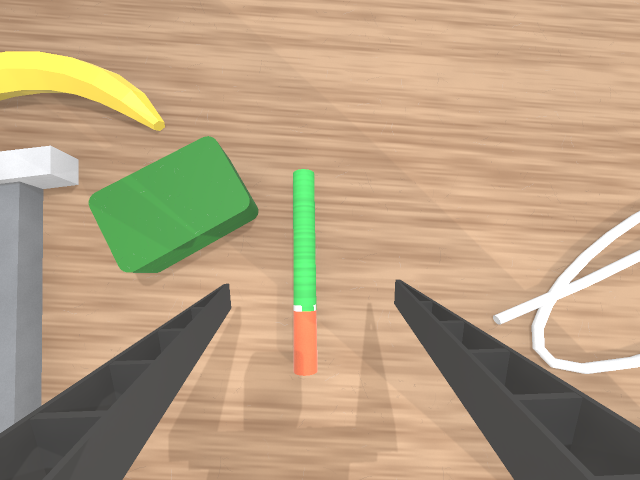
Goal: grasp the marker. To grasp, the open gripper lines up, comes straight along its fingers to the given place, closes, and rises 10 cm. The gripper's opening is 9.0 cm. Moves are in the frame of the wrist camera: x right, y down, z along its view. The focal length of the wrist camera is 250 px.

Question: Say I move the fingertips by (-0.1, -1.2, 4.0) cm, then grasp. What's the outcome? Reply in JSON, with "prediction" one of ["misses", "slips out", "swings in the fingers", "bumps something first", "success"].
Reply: {"prediction": "success"}

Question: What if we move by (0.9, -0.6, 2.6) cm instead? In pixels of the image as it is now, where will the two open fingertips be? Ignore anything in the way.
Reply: (258, 278) and (397, 275)

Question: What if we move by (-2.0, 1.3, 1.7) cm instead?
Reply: (207, 310) and (354, 306)

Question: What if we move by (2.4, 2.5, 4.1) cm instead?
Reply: (285, 318) and (411, 314)

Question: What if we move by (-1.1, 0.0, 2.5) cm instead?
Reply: (227, 287) and (366, 284)

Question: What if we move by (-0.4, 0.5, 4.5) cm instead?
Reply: (247, 289) and (371, 286)

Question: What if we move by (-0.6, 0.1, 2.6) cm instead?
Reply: (236, 288) and (374, 285)
